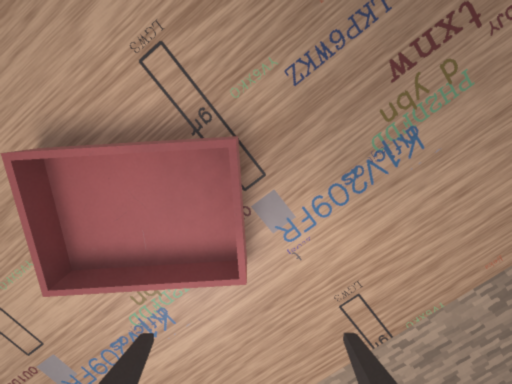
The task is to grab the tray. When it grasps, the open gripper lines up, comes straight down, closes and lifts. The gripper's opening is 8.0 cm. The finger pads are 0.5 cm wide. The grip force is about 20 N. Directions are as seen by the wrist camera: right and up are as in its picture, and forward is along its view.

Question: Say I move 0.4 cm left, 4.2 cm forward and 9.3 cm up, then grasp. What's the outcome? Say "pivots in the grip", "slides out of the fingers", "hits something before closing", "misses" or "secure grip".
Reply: hits something before closing
